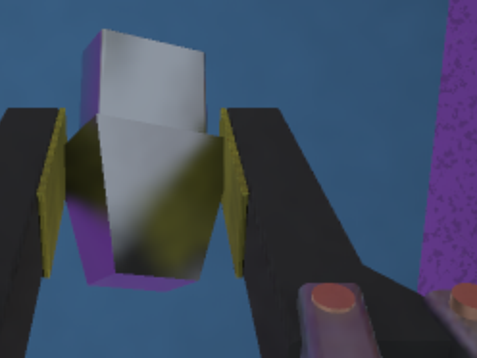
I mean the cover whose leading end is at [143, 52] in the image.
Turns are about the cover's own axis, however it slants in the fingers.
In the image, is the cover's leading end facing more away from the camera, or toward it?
away
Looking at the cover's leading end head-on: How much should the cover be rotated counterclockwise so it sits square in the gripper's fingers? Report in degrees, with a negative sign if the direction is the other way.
-25.0
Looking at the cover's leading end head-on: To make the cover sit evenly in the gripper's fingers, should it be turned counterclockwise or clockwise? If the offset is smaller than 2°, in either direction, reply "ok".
clockwise
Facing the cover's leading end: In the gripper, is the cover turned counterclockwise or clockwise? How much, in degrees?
25.0° counterclockwise
